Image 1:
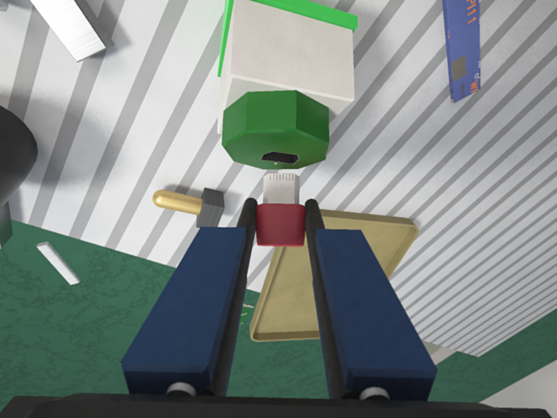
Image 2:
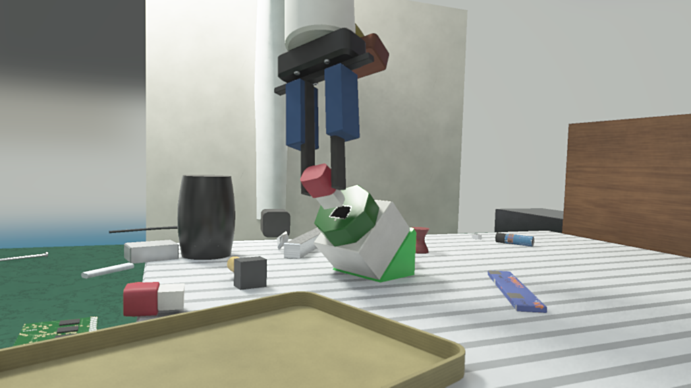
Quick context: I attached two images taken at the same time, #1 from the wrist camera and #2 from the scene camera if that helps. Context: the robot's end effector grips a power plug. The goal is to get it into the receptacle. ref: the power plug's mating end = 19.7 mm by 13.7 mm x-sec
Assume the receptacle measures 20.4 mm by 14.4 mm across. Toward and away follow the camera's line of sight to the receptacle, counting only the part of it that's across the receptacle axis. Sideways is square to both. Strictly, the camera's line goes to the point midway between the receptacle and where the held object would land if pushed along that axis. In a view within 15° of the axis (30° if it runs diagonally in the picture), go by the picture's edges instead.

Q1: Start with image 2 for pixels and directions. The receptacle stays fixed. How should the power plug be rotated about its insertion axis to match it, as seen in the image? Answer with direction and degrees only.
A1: clockwise 18 degrees

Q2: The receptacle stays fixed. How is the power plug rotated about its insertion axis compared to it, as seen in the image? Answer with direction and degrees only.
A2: counterclockwise 18 degrees

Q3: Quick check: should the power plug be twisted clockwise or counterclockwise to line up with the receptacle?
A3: clockwise
